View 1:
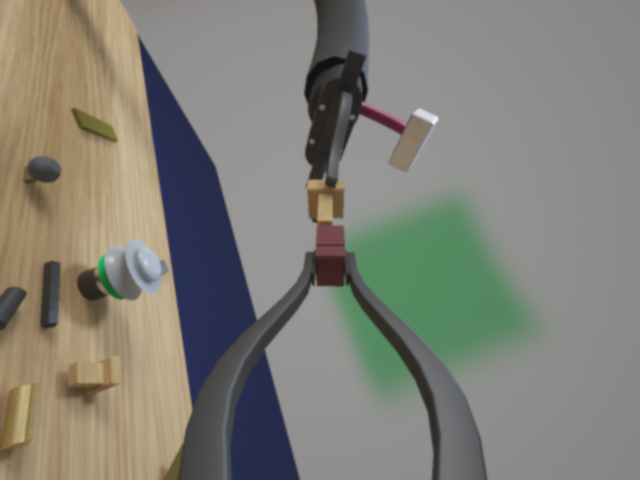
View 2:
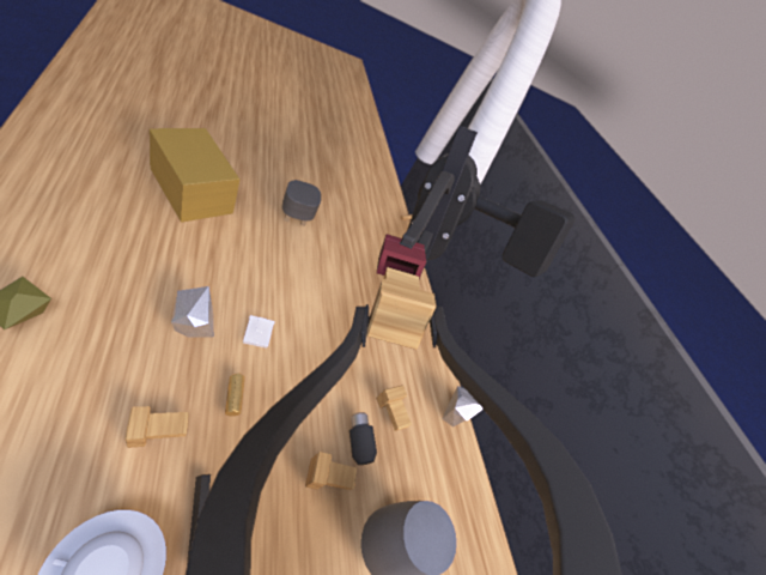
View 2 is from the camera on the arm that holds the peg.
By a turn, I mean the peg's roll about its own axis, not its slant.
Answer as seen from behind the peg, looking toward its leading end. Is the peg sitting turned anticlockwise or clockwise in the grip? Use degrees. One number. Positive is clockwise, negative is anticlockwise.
18
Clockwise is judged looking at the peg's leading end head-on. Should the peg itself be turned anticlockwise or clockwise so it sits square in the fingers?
Clockwise
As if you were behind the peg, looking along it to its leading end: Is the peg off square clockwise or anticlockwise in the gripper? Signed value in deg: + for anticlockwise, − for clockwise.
-18
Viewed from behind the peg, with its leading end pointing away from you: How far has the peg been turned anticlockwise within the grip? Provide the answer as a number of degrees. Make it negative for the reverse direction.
-18
